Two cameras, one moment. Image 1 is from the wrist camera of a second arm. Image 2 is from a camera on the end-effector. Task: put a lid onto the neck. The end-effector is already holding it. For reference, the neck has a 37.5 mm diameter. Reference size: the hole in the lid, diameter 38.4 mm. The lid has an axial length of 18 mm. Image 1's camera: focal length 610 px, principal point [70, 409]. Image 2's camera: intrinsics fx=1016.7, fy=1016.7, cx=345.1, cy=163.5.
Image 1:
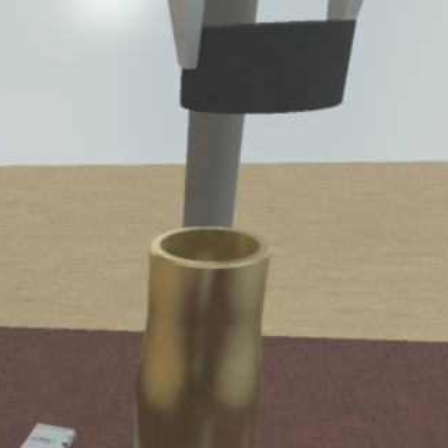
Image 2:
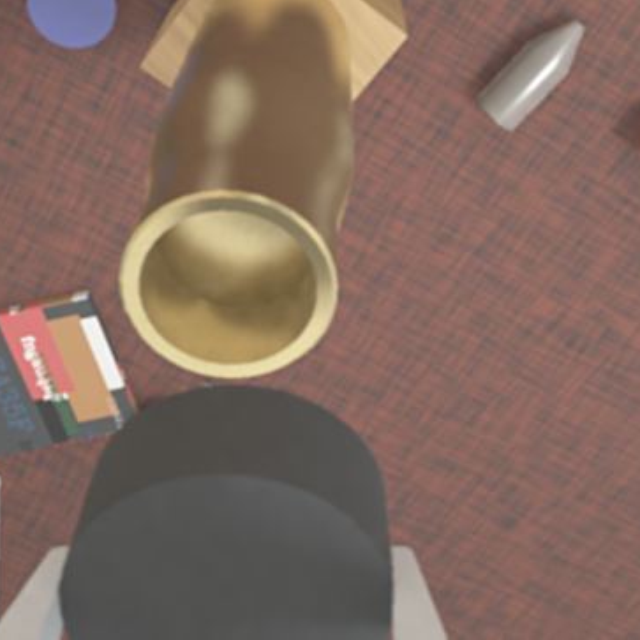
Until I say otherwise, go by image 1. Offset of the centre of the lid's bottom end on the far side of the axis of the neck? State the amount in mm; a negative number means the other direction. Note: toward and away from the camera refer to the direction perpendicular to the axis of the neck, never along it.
-5.7

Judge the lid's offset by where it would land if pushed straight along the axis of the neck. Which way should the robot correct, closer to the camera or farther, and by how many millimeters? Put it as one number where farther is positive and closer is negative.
+5.7 mm

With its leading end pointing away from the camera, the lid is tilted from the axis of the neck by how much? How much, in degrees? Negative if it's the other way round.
-1
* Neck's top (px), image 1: [209, 244]
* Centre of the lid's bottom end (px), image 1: [258, 103]
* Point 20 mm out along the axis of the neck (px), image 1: [214, 177]
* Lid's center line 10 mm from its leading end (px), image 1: [263, 59]
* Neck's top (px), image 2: [228, 290]
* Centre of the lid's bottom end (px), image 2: [238, 505]
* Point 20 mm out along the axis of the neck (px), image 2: [215, 359]
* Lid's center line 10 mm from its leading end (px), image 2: [232, 559]
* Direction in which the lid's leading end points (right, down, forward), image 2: [-0.01, -0.40, 0.92]
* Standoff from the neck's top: 40.3 mm
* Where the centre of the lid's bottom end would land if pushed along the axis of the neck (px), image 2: [259, 340]
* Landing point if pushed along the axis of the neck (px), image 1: [241, 251]
